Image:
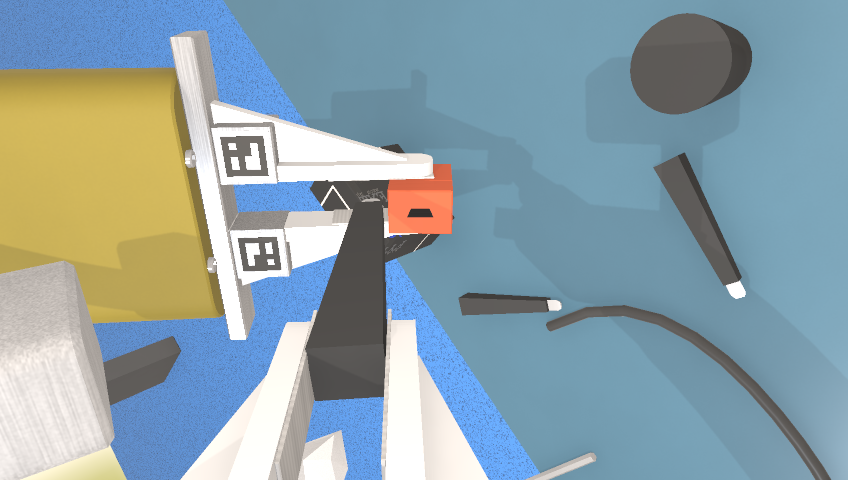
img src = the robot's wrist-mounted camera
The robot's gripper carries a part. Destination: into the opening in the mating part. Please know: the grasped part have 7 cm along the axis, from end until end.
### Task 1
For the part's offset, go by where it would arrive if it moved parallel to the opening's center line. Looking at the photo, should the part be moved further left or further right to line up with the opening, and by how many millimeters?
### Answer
Further right, 14 mm
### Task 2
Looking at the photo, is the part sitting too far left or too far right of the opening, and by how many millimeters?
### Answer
Too far left, 14 mm
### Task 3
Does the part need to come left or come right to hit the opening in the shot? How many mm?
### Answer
Right, 14 mm
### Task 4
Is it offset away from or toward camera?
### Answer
Toward
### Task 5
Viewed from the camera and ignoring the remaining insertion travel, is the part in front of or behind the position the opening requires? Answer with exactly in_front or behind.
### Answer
in_front
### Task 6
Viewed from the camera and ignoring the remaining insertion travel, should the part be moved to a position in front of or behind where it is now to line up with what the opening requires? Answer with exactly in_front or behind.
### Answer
behind
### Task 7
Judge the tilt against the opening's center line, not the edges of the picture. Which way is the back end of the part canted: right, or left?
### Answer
It's canted right.
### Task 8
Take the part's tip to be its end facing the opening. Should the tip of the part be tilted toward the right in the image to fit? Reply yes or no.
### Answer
yes
